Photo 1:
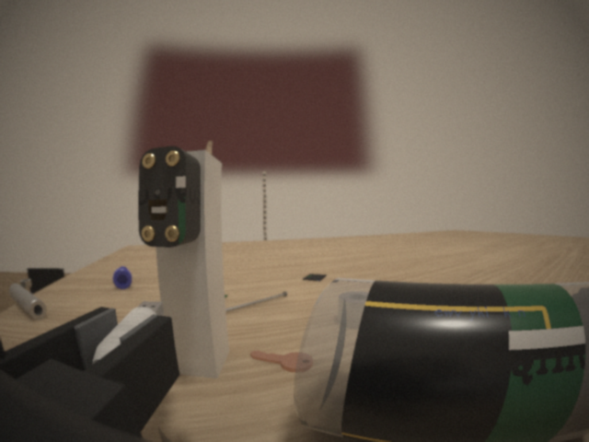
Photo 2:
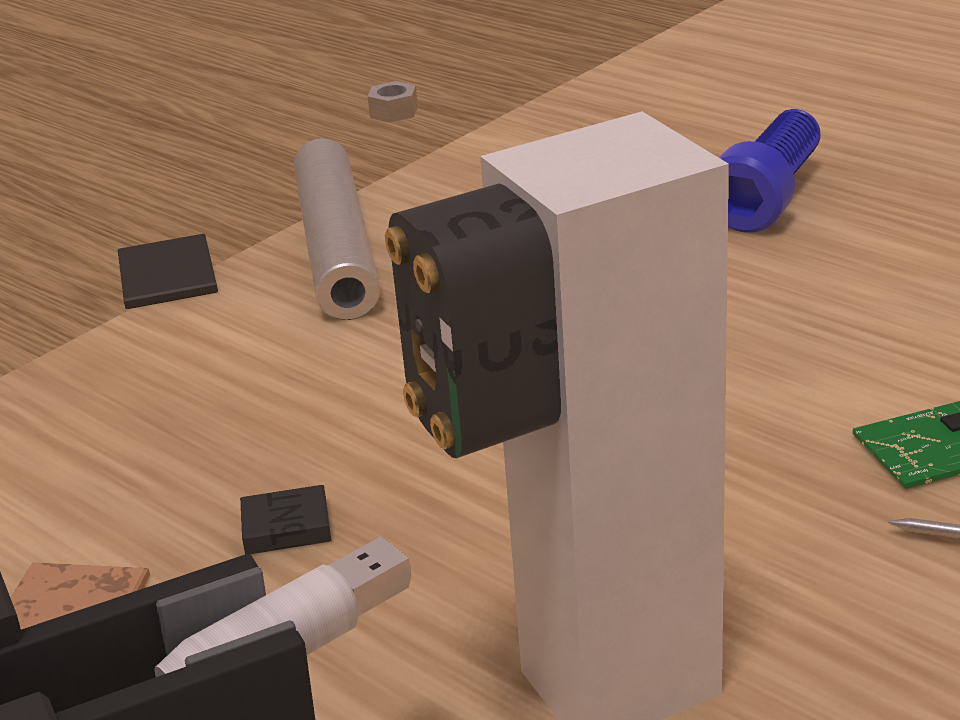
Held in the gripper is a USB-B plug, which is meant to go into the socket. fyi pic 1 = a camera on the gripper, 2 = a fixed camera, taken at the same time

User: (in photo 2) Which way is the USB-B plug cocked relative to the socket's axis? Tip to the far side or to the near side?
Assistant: Far side
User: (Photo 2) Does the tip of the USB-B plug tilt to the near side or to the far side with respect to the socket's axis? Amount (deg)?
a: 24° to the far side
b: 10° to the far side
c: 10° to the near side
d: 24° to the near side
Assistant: b
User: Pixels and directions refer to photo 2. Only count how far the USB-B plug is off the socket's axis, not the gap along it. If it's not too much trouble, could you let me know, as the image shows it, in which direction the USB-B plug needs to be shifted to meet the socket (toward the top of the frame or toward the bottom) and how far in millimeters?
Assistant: Toward the top of the frame, 30 mm
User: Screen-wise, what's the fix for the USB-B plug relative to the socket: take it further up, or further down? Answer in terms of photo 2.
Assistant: Take it further up on the screen.
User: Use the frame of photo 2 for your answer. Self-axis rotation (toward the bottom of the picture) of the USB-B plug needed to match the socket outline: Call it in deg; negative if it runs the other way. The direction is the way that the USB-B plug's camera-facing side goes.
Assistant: -1
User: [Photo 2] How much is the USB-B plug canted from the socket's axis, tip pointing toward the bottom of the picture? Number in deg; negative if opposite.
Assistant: -8
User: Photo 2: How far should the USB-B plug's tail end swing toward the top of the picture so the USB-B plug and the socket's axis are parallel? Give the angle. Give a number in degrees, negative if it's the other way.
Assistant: 8
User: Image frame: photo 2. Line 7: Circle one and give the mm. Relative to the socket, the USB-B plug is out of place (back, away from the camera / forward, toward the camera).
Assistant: Back, away from the camera, 23 mm
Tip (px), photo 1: [153, 310]
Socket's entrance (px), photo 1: [157, 209]
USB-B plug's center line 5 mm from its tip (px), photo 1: [150, 315]
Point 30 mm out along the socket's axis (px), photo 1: [111, 207]
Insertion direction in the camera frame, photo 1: [-0.01, -0.04, 1.00]
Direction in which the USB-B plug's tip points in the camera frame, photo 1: [-0.22, -0.04, 0.97]
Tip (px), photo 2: [398, 562]
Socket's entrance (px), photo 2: [424, 361]
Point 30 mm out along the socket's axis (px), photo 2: [248, 418]
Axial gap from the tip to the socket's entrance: 9 mm
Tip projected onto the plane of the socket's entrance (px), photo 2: [444, 545]
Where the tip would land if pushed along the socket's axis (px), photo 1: [163, 303]
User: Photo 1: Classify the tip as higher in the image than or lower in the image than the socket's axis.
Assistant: Lower
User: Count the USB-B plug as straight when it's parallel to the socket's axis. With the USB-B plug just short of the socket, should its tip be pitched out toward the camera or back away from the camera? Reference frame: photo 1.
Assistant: Out toward the camera
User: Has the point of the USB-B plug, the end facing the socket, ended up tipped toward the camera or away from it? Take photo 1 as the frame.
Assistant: Away from it
